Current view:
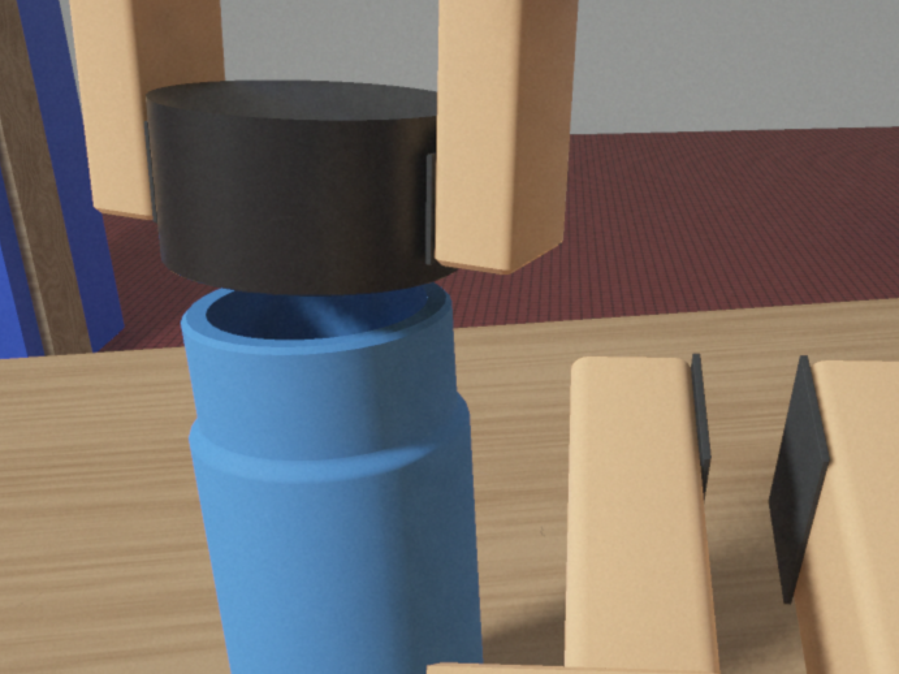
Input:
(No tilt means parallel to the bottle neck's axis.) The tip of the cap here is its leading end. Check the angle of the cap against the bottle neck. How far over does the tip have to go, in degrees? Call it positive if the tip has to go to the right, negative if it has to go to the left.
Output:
+4°

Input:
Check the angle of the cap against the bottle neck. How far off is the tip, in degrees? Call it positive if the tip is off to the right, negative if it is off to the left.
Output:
-4°

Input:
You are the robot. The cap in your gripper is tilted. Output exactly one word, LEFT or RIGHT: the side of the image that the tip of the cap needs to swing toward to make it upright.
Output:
RIGHT

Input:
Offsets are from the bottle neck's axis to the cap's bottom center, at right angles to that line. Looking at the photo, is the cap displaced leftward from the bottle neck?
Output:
No

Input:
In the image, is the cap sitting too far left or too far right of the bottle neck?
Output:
Right
